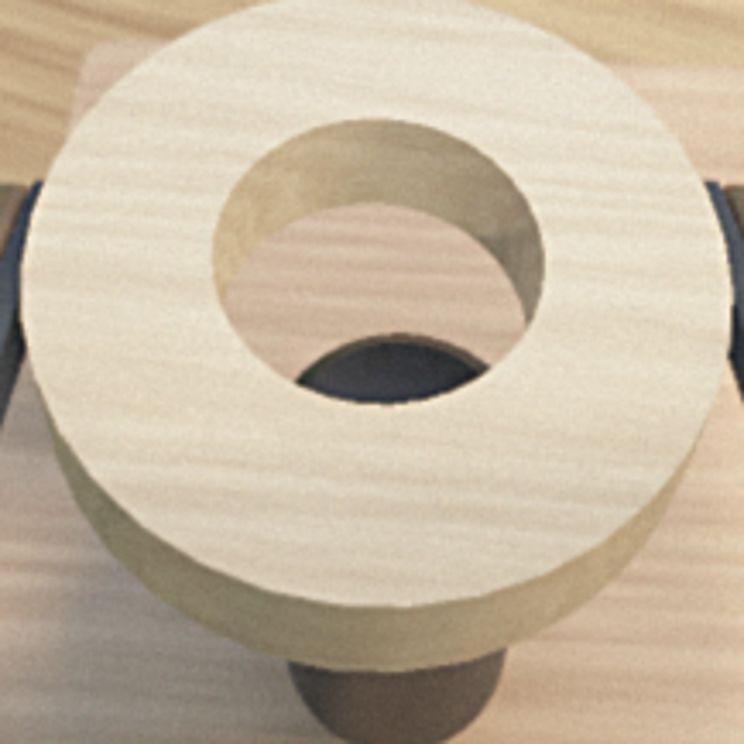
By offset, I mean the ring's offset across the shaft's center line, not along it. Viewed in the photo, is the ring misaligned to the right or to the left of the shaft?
Left
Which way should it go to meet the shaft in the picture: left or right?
Right
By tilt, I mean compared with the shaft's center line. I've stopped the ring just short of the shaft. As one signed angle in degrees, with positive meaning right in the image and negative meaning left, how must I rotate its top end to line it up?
-2°
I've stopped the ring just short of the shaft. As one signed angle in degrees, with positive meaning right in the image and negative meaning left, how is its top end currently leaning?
2°
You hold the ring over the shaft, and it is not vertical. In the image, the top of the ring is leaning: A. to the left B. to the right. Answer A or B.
B
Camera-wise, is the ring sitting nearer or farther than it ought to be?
farther
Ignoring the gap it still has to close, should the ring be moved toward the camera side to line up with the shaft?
Yes
